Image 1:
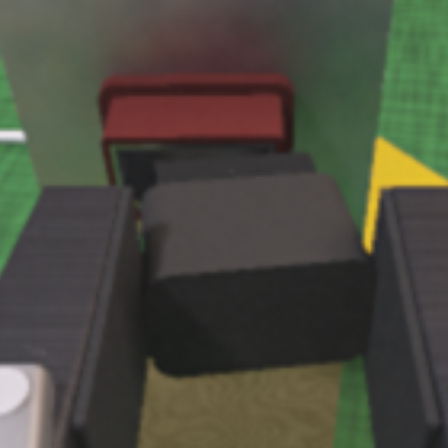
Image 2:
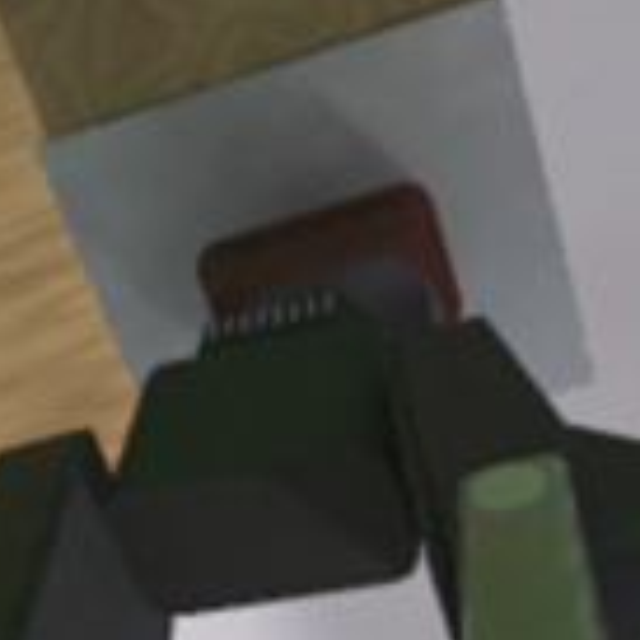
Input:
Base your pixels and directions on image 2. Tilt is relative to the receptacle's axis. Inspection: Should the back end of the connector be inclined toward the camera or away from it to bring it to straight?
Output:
The back end should be inclined 9.1° toward the camera.

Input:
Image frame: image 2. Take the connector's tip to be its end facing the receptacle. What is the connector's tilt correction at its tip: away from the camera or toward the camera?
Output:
The tip needs 9.1° away from the camera.

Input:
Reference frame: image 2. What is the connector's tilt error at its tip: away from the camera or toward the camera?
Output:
The tip is off by 9.1° toward the camera.

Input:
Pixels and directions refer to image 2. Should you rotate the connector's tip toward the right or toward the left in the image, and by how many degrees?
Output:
Toward the left, 5.8°

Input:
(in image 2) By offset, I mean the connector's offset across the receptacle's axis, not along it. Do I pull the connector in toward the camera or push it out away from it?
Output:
Pull it in toward the camera, 1 mm.

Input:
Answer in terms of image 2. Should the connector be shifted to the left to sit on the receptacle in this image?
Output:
No
